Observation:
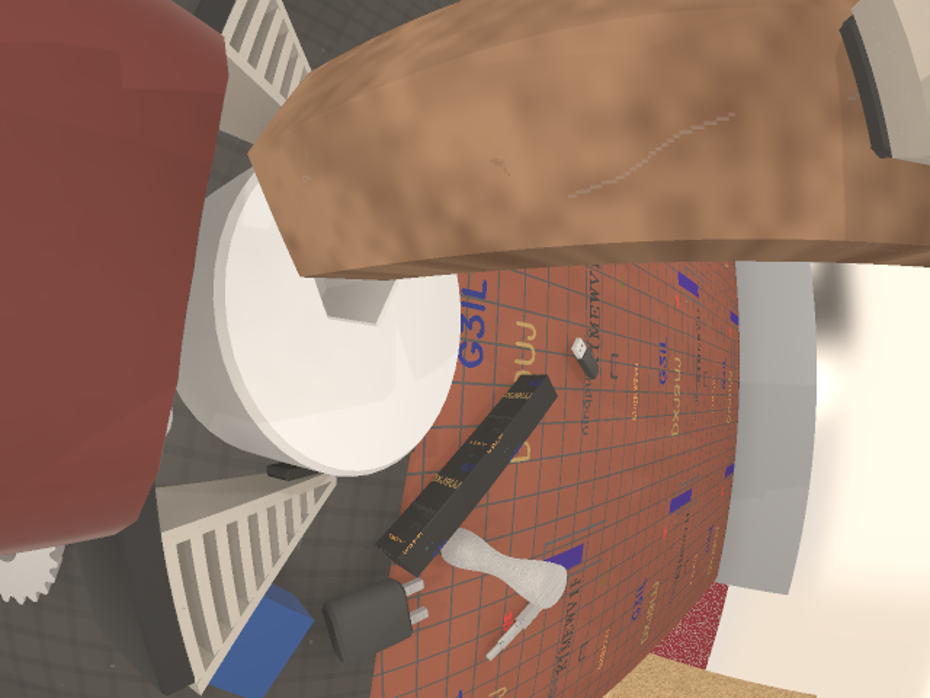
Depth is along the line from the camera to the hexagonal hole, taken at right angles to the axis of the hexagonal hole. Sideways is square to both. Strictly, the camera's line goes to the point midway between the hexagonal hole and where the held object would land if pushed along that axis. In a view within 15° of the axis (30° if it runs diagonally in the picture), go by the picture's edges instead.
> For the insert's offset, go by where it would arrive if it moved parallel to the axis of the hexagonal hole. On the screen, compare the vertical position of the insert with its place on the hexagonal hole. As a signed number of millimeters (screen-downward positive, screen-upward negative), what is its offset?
-10.5 mm

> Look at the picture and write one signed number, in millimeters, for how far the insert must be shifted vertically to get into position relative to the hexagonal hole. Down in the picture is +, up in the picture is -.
+10.5 mm

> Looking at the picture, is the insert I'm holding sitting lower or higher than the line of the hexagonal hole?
higher

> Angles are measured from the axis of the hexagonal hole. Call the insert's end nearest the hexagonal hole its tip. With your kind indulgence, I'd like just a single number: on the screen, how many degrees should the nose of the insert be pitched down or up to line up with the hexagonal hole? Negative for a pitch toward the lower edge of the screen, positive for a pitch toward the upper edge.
-2°

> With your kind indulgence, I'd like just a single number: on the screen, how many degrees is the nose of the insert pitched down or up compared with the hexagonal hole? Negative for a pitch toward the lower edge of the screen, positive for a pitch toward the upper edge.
+2°

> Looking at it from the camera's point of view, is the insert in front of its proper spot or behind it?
front

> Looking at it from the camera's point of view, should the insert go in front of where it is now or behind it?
behind

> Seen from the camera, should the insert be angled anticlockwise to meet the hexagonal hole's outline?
No
